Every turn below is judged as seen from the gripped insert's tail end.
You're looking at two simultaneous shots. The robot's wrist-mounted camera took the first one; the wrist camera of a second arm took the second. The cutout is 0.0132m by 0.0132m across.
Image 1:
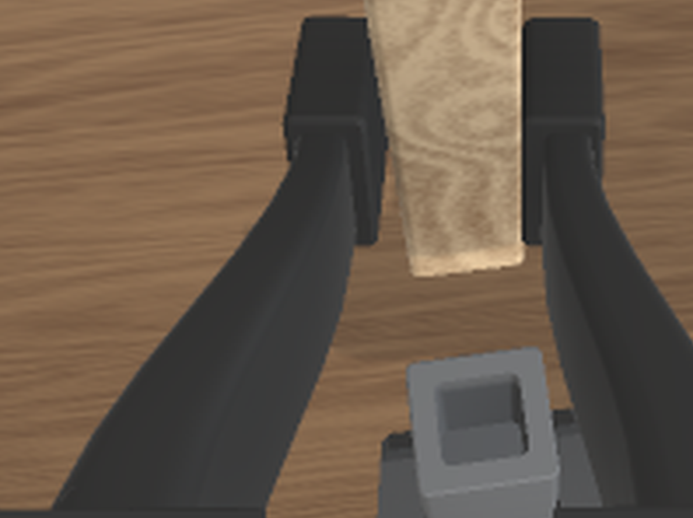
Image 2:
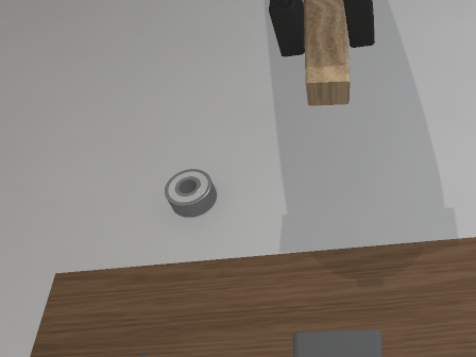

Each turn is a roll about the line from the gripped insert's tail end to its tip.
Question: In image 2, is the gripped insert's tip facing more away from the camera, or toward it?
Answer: toward
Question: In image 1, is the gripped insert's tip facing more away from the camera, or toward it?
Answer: away
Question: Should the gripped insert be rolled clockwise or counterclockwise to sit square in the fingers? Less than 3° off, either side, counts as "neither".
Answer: clockwise
